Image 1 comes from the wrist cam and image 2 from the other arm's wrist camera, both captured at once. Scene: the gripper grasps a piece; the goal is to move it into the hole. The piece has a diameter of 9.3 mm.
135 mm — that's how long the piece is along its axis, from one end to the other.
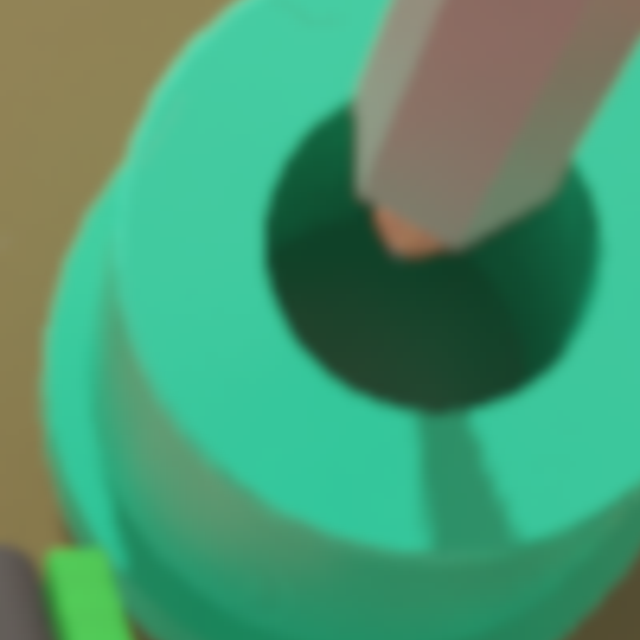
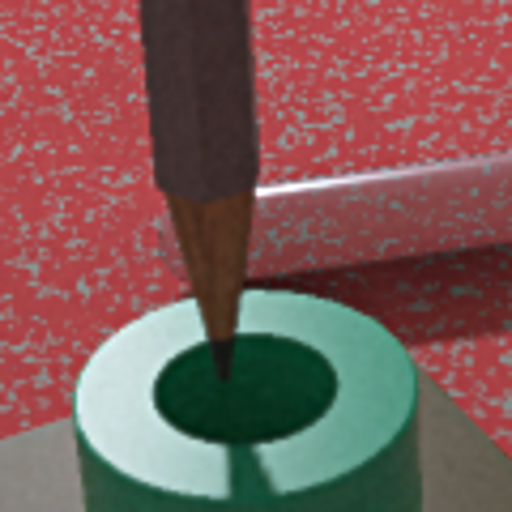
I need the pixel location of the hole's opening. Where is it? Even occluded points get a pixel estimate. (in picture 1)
x=432, y=246

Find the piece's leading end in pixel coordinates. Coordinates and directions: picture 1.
x=401, y=248

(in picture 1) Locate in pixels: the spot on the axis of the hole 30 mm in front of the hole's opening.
x=515, y=84

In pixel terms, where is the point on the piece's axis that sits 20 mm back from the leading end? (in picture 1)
x=452, y=143

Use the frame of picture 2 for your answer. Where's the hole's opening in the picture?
x=244, y=387

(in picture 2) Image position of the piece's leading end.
x=224, y=378

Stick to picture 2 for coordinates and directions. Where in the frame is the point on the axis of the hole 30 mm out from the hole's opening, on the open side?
x=221, y=76

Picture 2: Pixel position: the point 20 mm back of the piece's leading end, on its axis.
x=209, y=175

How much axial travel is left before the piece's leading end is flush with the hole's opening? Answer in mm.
1.2 mm

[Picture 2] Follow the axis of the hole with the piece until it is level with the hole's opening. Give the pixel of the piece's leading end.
x=225, y=390

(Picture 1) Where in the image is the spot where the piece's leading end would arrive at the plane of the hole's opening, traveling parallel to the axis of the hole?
x=398, y=253

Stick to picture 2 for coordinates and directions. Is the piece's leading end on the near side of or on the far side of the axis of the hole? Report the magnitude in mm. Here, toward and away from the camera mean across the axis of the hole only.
Near side, 0.2 mm

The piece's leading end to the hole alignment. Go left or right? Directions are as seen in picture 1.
Right

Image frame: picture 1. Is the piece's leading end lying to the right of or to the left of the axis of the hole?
Left
